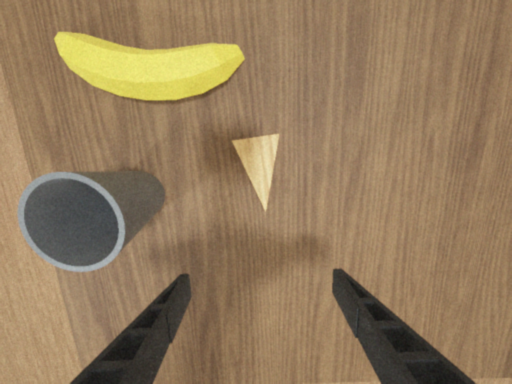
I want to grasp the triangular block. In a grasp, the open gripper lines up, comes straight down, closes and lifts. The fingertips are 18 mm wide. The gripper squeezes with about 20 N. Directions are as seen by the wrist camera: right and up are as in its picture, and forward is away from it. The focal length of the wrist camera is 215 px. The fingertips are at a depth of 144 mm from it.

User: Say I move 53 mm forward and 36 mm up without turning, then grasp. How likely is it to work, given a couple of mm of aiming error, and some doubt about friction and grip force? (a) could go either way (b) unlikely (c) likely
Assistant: a
